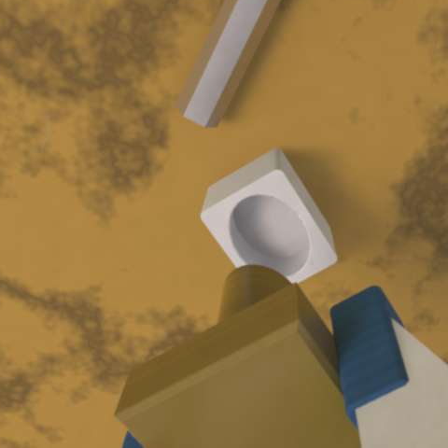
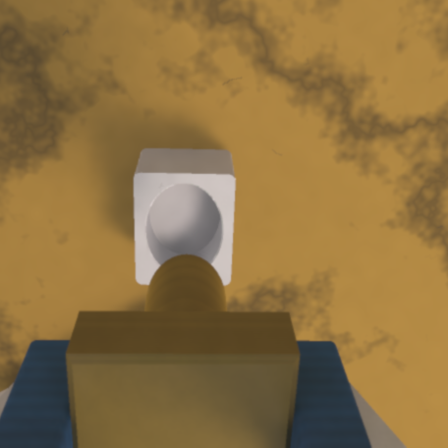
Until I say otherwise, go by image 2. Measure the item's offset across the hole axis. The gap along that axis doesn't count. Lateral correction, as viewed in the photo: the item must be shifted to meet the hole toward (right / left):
Left
